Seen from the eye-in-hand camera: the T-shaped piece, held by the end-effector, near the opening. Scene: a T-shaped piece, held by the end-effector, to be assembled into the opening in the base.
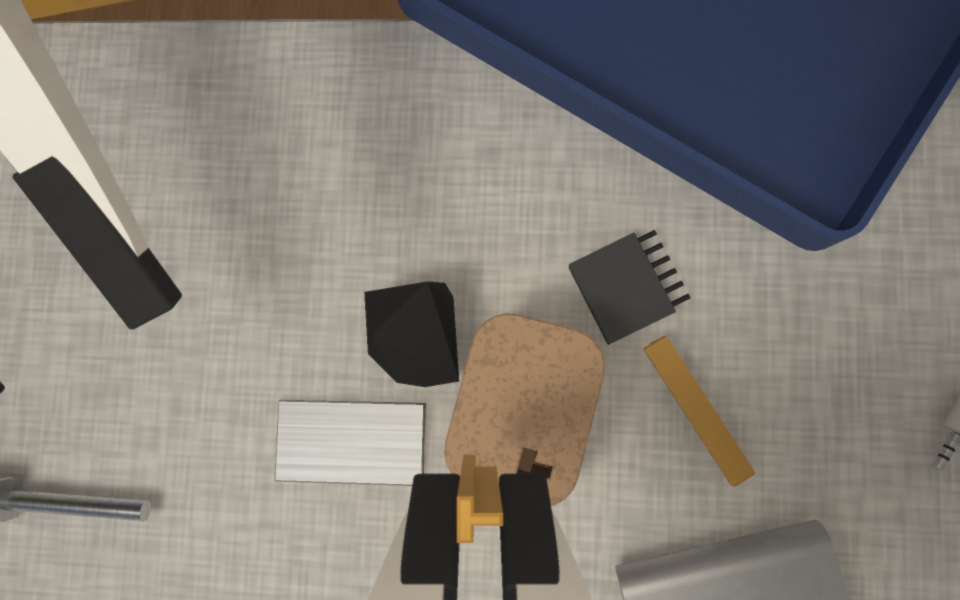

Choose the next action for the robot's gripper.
Tilt the T-shaped piece's tail end 5 degrees left and 3 degrees up in the image, pivoting on its tip. Roll it 15 degrees clockwise, as seen from its tail end. Shift the T-shaped piece 14.5 mm right and 2.4 mm down in the image. Then slide it straight in.
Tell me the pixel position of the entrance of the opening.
(535, 468)
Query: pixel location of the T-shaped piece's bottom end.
(479, 470)
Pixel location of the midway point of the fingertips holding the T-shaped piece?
(479, 489)
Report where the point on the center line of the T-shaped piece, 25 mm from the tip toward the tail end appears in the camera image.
(479, 489)
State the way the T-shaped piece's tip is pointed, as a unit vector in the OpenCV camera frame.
[0.00, 0.06, 1.00]
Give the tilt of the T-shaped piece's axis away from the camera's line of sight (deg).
10
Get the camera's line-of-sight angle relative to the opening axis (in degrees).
7
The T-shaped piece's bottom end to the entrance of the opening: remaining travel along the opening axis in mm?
Unclear from nearly end-on: roughly 8 to 31 mm. A side view would help.
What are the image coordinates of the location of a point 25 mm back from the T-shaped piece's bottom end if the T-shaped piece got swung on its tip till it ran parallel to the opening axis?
(470, 484)
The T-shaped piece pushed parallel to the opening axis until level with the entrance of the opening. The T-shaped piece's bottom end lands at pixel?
(487, 459)
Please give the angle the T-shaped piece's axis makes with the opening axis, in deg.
6
